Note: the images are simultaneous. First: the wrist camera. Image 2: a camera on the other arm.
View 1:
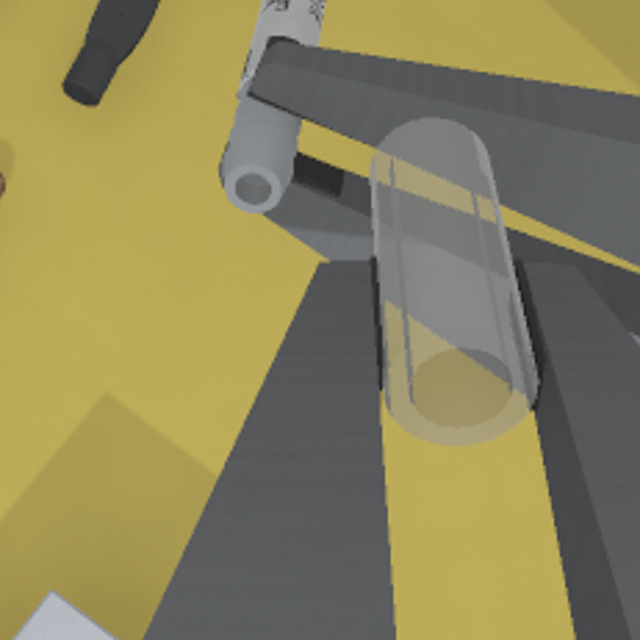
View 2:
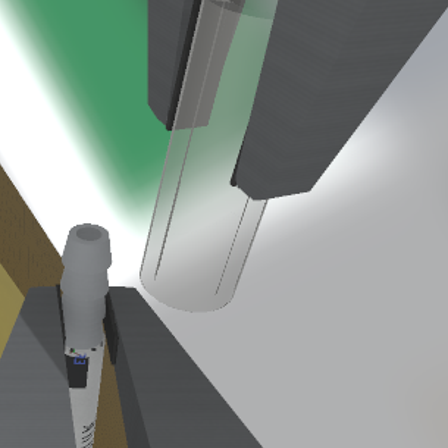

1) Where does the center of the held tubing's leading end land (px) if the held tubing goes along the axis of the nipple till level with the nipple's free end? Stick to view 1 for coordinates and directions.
(429, 158)
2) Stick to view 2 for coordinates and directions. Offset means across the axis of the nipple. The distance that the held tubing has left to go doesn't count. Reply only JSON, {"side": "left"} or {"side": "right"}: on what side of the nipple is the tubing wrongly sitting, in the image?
{"side": "right"}
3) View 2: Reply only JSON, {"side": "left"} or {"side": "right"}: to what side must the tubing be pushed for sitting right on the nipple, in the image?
{"side": "left"}
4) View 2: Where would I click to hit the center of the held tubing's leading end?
(186, 282)
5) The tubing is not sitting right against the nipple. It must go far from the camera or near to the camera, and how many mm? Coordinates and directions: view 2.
Far from the camera, by 17.1 mm.
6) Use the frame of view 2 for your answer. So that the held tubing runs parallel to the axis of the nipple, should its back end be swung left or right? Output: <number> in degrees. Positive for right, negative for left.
-3
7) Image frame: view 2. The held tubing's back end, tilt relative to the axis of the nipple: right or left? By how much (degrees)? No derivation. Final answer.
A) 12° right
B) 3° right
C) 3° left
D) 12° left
B
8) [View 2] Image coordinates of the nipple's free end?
(89, 233)
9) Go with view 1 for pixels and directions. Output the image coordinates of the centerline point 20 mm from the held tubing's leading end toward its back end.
(441, 251)
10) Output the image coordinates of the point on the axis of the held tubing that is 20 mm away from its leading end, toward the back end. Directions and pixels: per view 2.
(215, 181)
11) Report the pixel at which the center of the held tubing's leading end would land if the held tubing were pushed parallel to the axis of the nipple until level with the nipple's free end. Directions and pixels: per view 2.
(183, 296)
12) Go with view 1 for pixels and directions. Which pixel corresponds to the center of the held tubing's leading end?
(429, 170)
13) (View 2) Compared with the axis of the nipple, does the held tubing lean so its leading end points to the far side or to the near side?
Far side
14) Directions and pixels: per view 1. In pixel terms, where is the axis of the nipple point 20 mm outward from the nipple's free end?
(235, 271)
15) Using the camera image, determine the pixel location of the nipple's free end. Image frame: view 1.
(253, 189)
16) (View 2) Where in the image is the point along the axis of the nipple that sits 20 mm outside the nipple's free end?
(97, 140)
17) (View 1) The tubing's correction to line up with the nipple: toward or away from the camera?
Away
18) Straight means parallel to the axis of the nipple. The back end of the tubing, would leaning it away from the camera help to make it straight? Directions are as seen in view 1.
Yes
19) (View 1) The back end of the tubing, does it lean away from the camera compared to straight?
No
